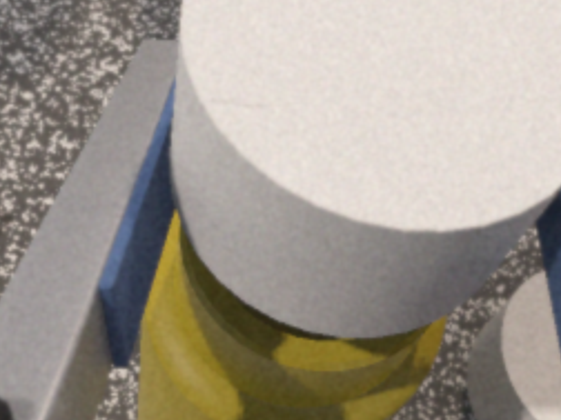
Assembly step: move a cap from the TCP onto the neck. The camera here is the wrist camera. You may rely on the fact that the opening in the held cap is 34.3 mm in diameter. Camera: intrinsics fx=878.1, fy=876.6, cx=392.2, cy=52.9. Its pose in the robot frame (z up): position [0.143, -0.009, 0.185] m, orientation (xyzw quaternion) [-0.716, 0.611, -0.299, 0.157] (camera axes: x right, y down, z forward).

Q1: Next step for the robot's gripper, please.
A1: It's lined up and straight, so push it straight on.
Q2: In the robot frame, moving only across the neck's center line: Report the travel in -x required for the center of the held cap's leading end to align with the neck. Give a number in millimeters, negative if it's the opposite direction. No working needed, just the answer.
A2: 0.0
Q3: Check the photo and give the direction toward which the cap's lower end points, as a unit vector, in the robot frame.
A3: [0.00, 0.00, -1.00]
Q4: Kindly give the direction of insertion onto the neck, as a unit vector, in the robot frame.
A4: [0.00, 0.00, -1.00]
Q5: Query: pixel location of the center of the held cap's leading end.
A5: (348, 165)
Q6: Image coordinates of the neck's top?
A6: (324, 226)
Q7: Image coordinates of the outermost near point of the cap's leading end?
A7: (285, 324)
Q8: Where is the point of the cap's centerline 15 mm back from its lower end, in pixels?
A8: (380, 86)
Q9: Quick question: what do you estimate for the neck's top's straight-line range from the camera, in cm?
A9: 10.7 cm
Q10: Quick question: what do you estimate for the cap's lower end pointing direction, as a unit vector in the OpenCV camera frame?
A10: [-0.23, 0.59, 0.77]
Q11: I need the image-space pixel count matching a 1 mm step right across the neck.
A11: 8.4
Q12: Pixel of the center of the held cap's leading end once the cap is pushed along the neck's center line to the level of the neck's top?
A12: (324, 226)
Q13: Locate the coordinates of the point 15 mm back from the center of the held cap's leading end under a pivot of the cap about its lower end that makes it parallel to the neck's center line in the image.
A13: (380, 86)
